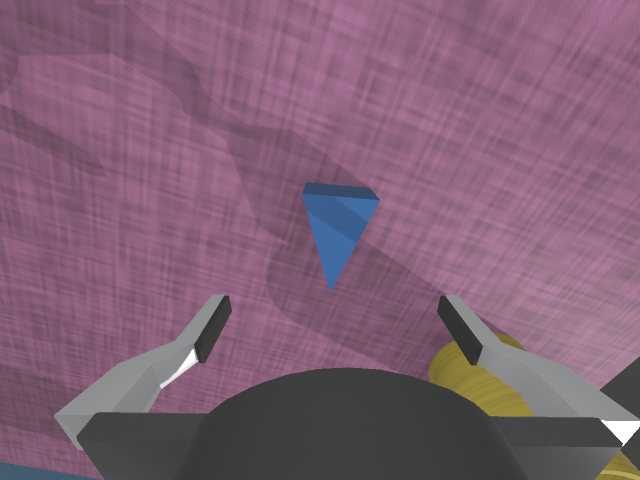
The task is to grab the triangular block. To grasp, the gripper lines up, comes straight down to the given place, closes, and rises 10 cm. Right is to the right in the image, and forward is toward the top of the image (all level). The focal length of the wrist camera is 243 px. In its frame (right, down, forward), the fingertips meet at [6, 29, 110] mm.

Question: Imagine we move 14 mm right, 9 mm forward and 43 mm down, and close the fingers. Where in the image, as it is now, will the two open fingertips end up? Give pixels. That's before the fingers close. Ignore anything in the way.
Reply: [277, 244] and [433, 244]

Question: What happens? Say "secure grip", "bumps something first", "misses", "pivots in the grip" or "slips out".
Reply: secure grip

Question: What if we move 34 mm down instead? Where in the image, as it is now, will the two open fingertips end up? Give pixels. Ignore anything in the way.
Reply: [251, 266] and [412, 266]

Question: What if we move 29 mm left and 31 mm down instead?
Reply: [199, 268] and [363, 268]
